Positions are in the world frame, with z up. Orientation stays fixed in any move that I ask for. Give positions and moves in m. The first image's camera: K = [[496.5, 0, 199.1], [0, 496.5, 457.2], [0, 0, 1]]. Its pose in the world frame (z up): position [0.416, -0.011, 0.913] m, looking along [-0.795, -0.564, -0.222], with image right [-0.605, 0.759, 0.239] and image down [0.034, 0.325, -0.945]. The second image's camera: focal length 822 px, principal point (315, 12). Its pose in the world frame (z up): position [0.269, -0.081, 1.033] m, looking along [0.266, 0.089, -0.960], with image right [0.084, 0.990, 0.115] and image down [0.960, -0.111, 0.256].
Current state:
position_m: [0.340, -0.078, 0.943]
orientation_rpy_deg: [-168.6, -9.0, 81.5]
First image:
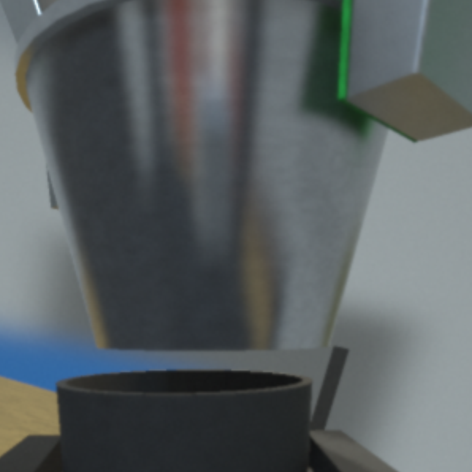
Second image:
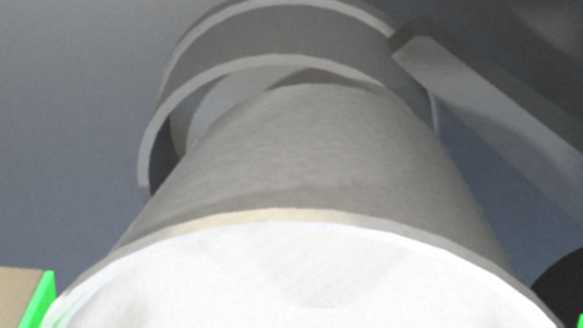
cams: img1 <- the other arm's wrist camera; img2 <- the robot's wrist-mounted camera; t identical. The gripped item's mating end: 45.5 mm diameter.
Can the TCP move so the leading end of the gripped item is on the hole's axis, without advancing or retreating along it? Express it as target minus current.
[0.002, -0.006, -0.001]
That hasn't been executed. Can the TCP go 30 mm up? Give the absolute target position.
[0.340, -0.078, 0.973]
